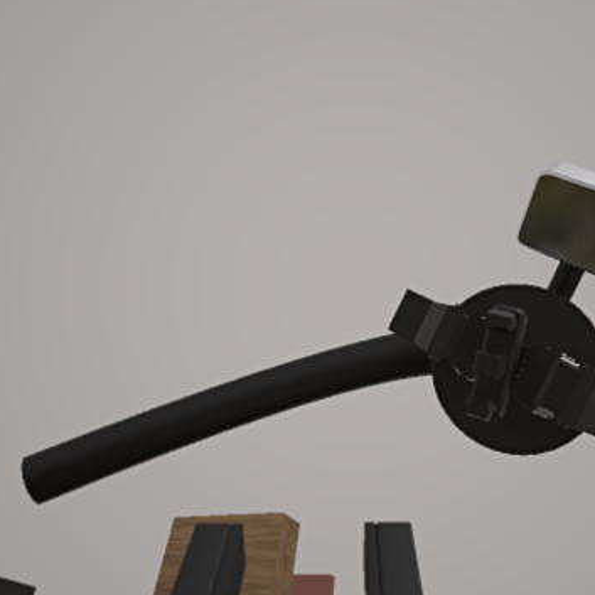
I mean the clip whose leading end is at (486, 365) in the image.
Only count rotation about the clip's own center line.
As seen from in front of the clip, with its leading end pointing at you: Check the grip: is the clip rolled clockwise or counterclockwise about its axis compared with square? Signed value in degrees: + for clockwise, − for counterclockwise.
-12
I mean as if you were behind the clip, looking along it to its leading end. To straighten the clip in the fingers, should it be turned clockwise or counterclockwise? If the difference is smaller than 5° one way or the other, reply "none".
Counterclockwise
